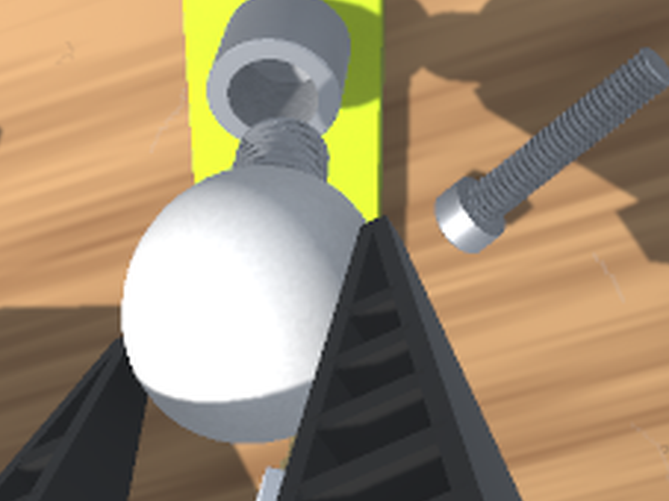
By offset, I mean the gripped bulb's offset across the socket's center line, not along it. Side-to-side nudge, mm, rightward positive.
-3.8 mm
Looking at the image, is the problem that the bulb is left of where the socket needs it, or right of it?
It's right of it.
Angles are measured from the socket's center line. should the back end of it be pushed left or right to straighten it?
left
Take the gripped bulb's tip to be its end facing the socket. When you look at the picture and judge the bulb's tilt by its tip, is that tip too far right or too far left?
The tip is too far left.
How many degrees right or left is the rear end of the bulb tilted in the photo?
2° right.
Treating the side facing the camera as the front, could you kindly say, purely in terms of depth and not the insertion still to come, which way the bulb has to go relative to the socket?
Toward the back
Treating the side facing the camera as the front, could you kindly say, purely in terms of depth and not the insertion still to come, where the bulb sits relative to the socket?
In front of it
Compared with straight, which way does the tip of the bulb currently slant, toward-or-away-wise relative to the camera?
Away from the camera
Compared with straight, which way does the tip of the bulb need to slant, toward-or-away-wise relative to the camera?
Toward the camera
